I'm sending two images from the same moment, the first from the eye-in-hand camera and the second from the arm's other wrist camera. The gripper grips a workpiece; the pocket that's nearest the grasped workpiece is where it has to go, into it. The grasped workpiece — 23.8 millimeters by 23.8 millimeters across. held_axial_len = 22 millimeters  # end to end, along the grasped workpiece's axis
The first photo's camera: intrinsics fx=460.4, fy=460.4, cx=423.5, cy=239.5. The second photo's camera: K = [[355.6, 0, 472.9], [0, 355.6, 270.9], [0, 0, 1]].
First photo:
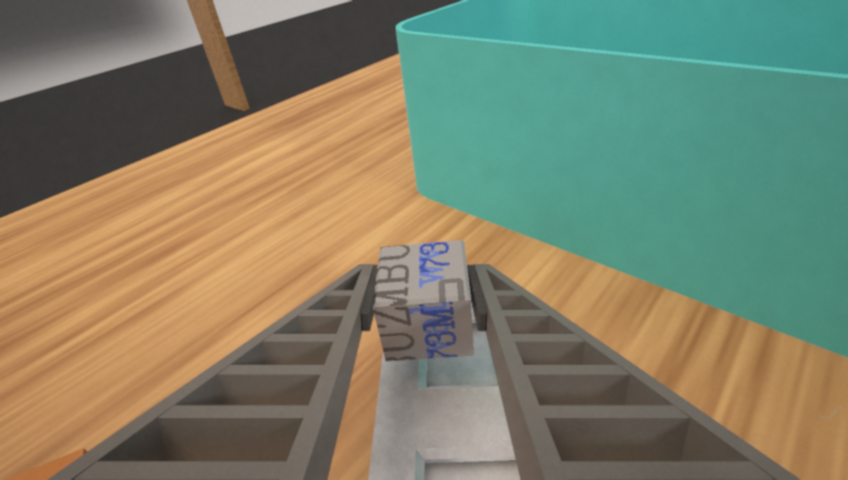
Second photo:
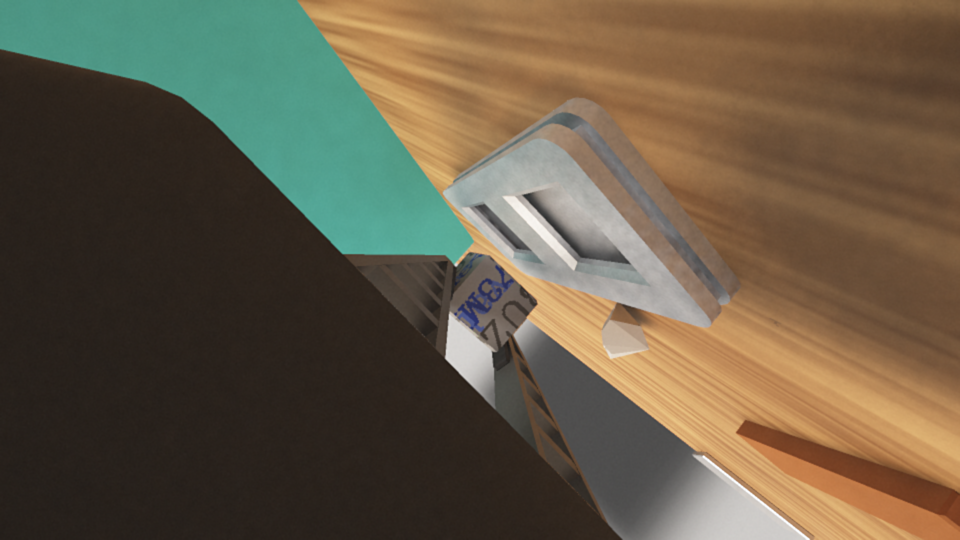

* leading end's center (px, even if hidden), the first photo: [429, 327]
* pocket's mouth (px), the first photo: [466, 346]
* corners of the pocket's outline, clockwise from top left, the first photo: [426, 318], [503, 314], [514, 379], [425, 383]
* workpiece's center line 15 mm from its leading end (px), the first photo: [424, 289]
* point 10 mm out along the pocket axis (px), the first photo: [465, 323]
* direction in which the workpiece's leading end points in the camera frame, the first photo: [0.10, 0.80, 0.59]
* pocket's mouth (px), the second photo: [500, 233]
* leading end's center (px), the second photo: [502, 274]
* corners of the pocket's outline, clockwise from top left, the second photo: [466, 210], [485, 206], [539, 260], [511, 255]
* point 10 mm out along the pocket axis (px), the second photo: [481, 255]
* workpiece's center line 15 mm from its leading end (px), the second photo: [474, 306]
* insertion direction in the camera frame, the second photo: [0.66, -0.75, 0.09]
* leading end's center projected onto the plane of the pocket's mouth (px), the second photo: [520, 253]
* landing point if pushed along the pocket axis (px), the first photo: [432, 349]

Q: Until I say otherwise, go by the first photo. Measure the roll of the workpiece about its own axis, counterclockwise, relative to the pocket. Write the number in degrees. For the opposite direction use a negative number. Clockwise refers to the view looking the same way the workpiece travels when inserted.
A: 1

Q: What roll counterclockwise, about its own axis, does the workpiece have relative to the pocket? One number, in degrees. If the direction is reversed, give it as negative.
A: 1

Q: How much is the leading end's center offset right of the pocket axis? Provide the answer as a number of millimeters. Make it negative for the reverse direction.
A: -10.4

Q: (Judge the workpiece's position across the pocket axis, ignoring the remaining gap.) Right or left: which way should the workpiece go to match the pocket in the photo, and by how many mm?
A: Right, 10.4 mm
